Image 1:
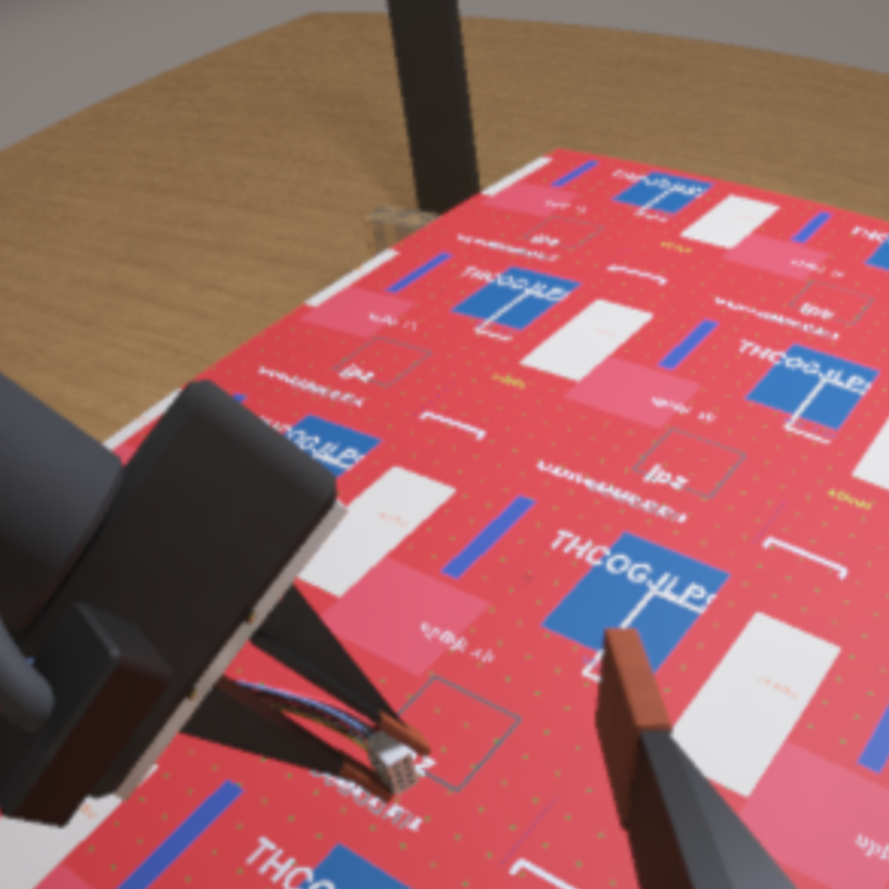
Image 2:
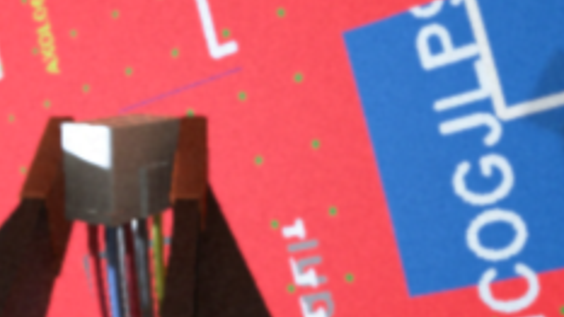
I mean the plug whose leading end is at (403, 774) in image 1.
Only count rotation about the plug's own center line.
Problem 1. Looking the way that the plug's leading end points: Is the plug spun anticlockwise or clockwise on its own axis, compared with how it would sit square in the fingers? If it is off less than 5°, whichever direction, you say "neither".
anticlockwise
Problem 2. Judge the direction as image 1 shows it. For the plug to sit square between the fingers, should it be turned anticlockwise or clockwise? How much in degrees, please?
30.5° anticlockwise
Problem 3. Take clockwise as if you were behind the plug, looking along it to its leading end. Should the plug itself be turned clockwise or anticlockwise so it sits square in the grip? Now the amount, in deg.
30.5° clockwise
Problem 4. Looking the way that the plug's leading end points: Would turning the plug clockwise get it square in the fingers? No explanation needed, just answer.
yes
